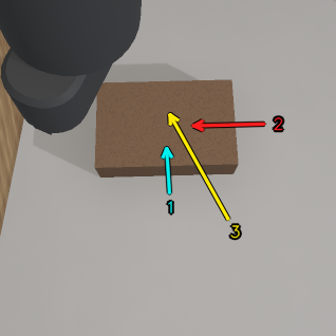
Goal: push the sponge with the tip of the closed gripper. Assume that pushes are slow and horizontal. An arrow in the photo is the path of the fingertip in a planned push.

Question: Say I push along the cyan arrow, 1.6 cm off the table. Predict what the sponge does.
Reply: It slides along with almost no turn.

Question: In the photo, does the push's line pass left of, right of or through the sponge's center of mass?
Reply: Through it

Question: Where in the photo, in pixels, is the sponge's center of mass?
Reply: (165, 128)

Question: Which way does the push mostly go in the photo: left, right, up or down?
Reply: up

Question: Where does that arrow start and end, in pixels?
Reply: From (169, 192) to (166, 148)
